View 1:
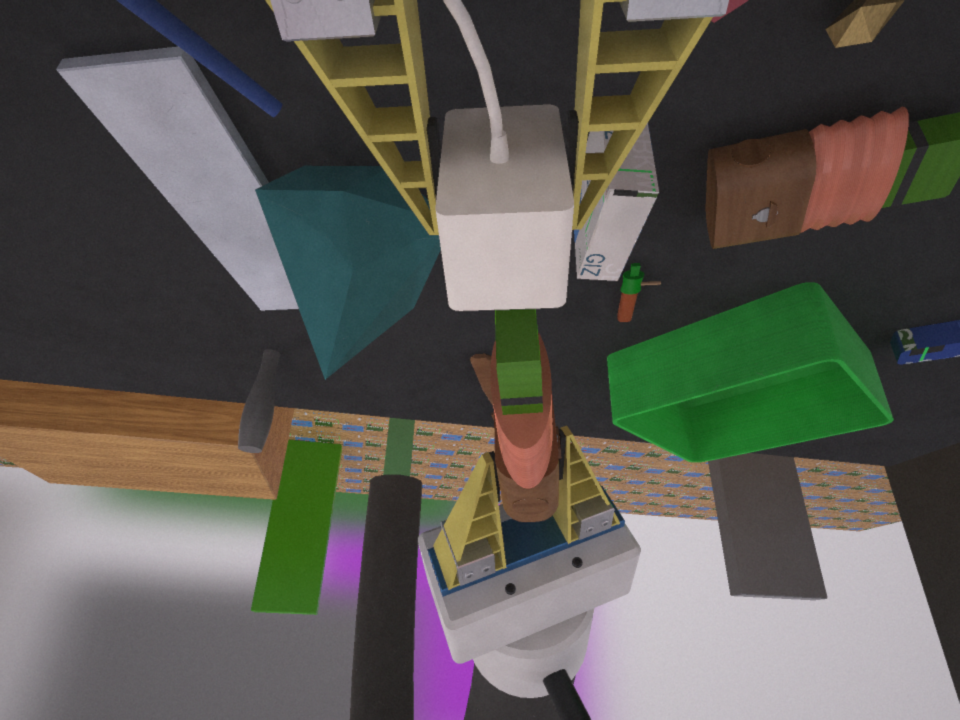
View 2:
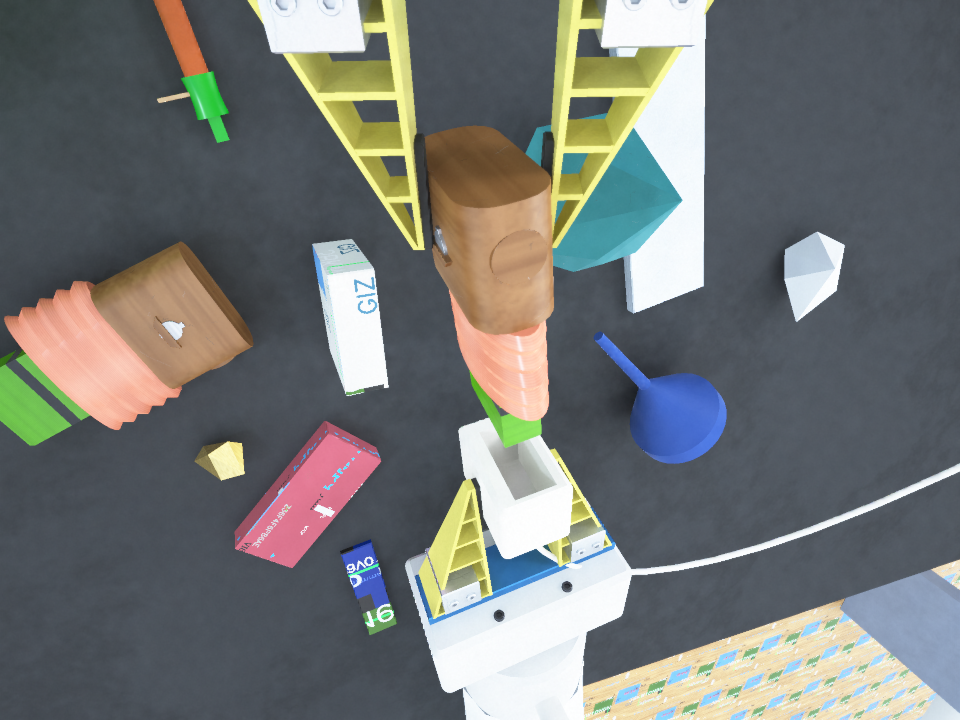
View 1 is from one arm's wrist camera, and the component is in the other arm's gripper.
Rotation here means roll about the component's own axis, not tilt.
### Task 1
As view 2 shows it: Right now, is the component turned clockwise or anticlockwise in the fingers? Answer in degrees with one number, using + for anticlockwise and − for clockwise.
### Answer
21

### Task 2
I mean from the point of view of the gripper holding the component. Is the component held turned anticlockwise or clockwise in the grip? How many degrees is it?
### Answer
anticlockwise, 21°

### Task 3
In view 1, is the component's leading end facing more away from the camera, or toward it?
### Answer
toward
